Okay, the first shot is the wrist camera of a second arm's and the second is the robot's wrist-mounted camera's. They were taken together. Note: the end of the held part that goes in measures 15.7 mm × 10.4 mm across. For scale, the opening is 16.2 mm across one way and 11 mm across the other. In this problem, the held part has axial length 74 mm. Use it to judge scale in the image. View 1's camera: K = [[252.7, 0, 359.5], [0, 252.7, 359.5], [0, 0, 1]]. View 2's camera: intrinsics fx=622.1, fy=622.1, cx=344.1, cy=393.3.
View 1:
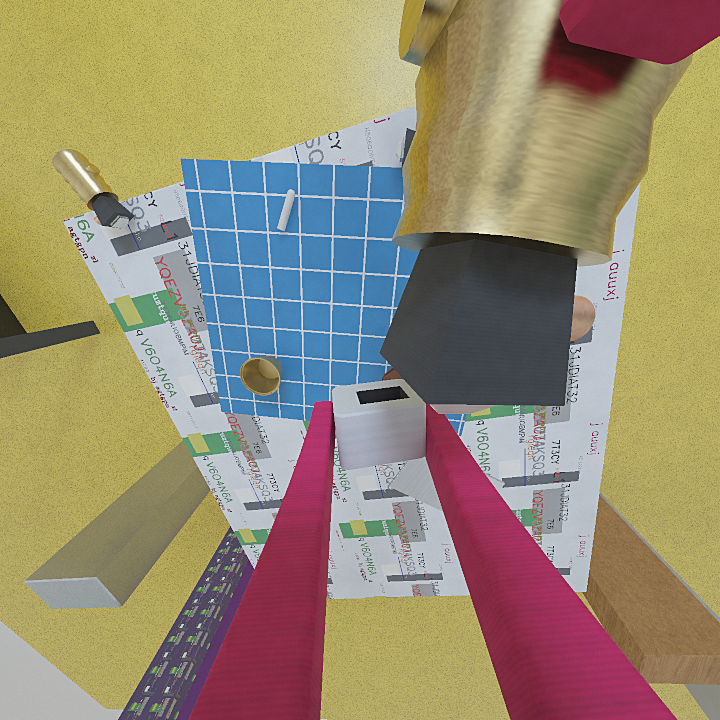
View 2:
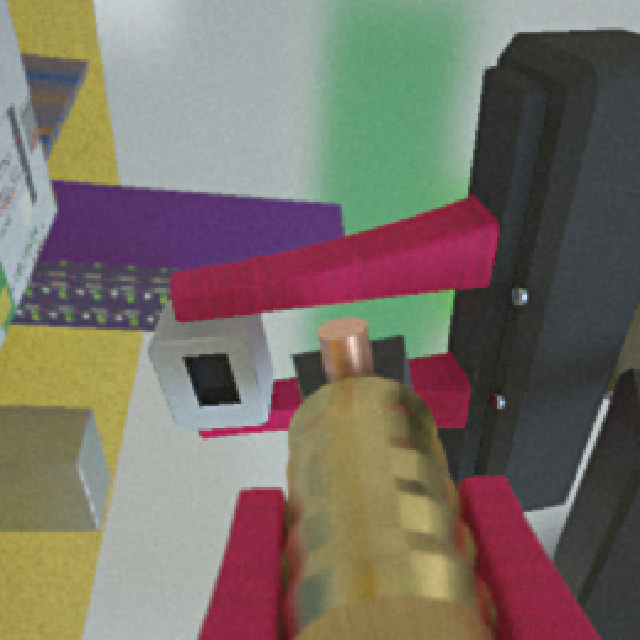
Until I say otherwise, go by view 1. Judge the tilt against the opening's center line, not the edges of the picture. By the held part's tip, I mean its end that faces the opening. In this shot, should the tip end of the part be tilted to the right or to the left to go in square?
It should be tilted to the right.

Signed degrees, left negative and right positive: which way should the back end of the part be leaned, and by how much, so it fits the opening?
-12°

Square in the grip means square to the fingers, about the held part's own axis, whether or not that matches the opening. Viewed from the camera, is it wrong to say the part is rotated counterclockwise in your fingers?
No
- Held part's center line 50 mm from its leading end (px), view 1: (532, 85)
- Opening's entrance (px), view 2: (212, 380)

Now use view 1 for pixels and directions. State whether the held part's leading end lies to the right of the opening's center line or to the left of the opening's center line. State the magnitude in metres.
Right, 0.016 m

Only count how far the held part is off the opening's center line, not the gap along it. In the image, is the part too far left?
No
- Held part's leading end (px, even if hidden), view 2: (355, 379)
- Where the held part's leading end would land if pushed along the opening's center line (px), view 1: (447, 455)
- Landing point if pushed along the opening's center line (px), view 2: (354, 349)
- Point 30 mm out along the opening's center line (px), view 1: (376, 304)
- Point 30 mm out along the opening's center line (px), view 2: (189, 474)
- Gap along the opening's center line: 0.011 m

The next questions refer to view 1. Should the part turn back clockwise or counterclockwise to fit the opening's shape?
clockwise
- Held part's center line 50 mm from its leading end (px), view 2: (375, 537)

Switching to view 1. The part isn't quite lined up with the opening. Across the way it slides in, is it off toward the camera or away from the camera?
toward

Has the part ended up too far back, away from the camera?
No
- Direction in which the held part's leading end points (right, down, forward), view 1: [-0.13, 0.94, 0.30]
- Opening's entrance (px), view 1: (381, 394)
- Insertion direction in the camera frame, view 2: [0.00, -0.66, 0.75]
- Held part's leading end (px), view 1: (448, 408)
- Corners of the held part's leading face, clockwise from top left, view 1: (427, 402), (456, 403), (469, 414), (438, 414)
